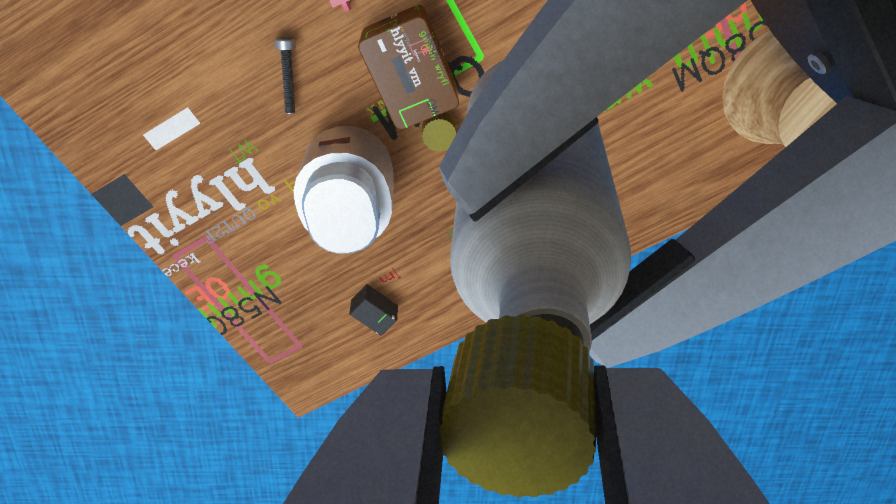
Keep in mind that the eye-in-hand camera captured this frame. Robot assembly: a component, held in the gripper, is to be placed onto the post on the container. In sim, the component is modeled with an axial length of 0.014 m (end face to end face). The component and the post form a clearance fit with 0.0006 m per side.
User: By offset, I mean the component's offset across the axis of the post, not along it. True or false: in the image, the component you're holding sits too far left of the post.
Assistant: True
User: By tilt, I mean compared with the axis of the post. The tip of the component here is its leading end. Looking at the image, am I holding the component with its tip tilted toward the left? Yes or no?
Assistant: No
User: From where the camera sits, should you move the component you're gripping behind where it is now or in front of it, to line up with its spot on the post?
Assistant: Behind
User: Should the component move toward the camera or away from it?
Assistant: away
